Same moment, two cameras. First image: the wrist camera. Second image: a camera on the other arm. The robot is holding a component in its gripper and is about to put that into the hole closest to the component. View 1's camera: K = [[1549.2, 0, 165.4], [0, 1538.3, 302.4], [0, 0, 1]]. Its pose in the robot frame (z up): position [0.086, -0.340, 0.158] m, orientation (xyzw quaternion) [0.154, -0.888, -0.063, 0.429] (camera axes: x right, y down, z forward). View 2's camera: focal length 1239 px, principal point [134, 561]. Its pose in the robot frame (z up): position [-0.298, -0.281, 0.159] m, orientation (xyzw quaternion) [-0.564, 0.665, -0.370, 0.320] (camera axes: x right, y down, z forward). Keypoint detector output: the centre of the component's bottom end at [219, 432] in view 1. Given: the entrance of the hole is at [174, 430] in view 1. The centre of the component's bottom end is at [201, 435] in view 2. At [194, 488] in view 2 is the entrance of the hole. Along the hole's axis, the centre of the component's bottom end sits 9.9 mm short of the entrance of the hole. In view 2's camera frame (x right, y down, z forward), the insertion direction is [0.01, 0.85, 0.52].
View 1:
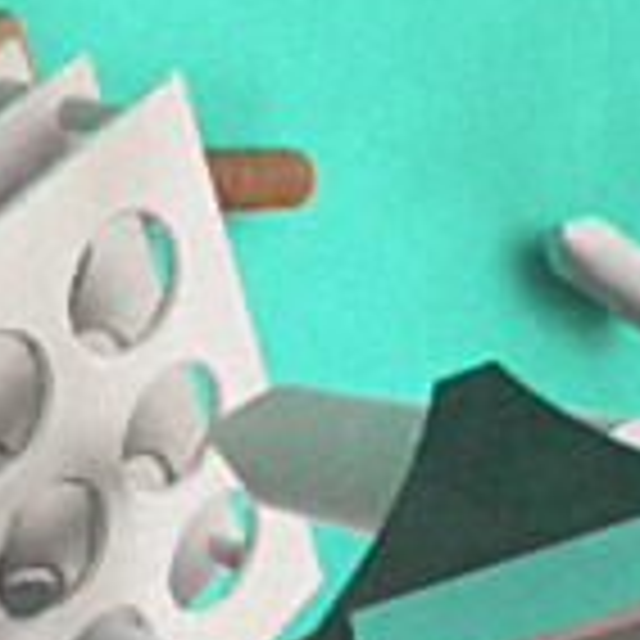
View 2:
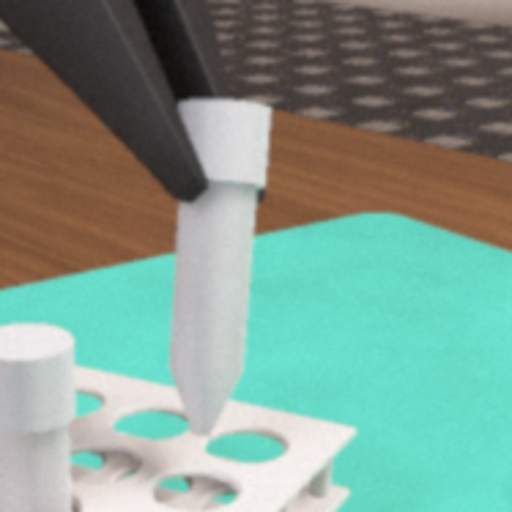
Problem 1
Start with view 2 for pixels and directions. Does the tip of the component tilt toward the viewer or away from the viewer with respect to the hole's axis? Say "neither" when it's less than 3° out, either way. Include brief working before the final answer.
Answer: If it were straight, the component would be seen about 64° from end-on
It's seen about 84° from end-on
Its back end leans 84 - 64 = 20° away from the viewer, so its tip points toward the viewer
Answer: Toward

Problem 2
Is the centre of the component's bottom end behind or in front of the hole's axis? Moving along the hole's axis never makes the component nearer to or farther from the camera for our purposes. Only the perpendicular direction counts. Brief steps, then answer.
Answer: View 2: tip at [201, 435], hole at [194, 488]
View 1: tip at [219, 432], hole at [174, 430]
Let g be the gap along the axis, d the offset away from view 2's camera, and s the offset to the right in view 2
s ≈ 1.2 mm
In view 2 it looks 11.0 mm out along the axis: 0.88 g + 0.47 d = 11.0
In view 1 it looks 5.2 mm out along the axis: 0.8 g - 0.59 d + 0.08 s = 5.2
Solving: g = 9.9 mm, d = 4.8 mm
Answer: Behind

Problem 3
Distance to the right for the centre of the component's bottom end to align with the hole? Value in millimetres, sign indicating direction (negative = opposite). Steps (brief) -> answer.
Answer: Tip at [201, 435], hole at [194, 488]
Gap along the axis ≈ 9.9 mm
Pushed straight in, it lands at [200, 477]
Its miss has a component of 5.8 px to the right
Scale that way ≈ 4.78 px/mm
Offset = 5.8 / 4.78 = 1.2 mm
Answer: -1.2

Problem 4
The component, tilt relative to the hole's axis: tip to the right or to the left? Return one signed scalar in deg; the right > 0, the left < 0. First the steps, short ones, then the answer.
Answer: Tip at [201, 435]
50 mm back along its center line: [218, 184]
If it were straight, that would be at [206, 191]
The difference has a component of 12.4 px to the right
At about 5.21 px/mm, that's 12.4 / 5.21 = 2.4 mm
Its back end leans asin(2.4 / 50) = 3° that way, so its tip points to the left
Answer: -3
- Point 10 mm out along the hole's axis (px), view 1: [233, 454]
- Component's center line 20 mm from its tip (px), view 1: [322, 453]
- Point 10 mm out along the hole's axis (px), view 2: [195, 445]
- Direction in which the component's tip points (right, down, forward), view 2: [-0.06, 0.98, 0.21]
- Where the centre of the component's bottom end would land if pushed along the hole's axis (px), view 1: [160, 409]

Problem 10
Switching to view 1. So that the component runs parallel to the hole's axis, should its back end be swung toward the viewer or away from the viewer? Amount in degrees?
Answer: Away, 19°

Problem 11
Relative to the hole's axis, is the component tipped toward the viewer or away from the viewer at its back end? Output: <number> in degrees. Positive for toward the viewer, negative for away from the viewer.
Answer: 19
